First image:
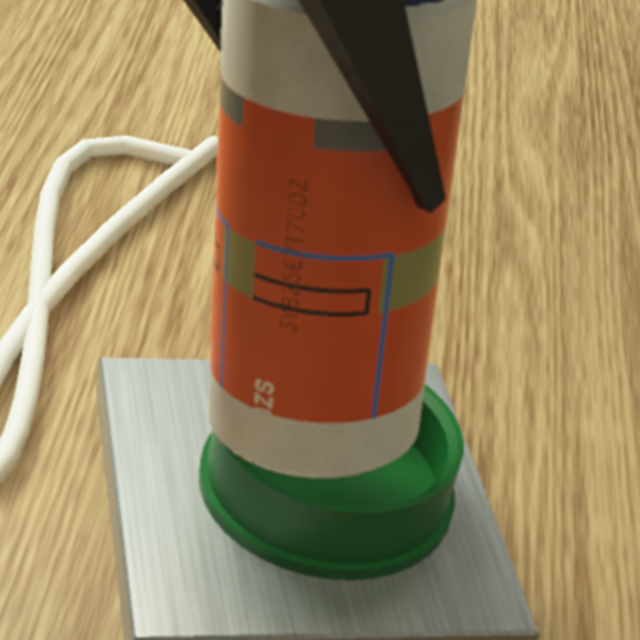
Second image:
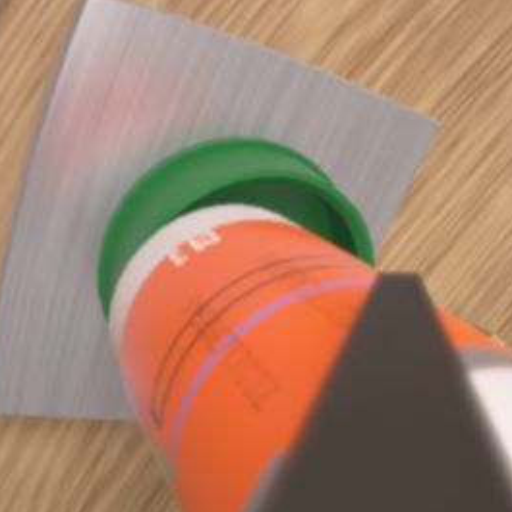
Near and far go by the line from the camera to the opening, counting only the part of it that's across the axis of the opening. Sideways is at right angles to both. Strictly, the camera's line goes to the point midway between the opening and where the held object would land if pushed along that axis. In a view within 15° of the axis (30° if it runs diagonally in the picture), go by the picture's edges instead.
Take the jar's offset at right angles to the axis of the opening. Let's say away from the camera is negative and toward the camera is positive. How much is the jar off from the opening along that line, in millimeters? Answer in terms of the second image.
+4 mm
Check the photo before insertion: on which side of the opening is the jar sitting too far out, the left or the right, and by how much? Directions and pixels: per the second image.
The left, 9 mm
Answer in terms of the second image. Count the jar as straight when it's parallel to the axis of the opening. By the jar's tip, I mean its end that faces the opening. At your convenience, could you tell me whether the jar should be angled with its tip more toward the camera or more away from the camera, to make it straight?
Toward
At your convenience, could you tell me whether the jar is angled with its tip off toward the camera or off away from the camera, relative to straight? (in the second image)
Away
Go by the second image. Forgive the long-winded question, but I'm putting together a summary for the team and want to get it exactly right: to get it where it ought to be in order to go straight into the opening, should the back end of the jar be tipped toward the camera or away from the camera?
Away
